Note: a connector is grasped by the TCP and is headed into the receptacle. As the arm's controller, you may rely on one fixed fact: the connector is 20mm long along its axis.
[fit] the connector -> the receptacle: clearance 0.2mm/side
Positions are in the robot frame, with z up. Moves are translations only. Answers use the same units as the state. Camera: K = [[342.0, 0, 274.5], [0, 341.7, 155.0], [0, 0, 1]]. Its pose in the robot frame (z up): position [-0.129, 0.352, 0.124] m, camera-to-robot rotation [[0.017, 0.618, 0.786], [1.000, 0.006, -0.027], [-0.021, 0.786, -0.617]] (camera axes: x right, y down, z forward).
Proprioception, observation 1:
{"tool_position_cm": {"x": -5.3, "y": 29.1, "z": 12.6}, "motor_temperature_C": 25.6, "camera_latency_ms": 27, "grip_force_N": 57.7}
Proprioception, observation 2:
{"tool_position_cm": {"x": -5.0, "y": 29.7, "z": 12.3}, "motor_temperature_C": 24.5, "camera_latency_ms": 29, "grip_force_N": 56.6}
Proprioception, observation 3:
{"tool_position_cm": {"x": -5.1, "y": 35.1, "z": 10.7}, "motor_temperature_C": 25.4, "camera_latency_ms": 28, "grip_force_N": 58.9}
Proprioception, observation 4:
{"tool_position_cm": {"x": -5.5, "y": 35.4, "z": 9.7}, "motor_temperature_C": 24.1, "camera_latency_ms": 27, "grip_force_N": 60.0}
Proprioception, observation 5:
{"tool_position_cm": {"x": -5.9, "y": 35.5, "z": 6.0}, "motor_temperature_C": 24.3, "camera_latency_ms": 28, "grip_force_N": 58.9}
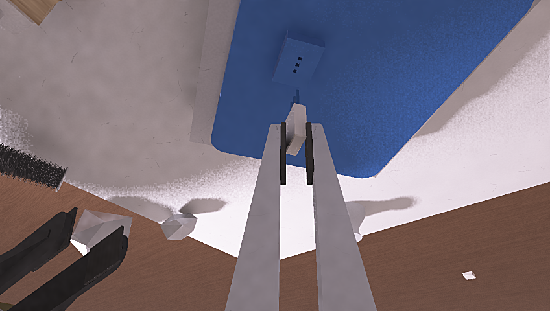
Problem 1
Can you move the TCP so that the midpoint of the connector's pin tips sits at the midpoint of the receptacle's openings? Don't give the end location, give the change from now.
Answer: {"x": -0.3, "y": 0.1, "z": -1.1}
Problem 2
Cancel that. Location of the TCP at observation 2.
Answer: {"x": -5.0, "y": 29.7, "z": 12.3}
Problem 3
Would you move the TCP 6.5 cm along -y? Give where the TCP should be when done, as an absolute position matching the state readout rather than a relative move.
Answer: {"x": -5.9, "y": 29.0, "z": 6.0}
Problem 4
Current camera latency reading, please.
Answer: 28 ms
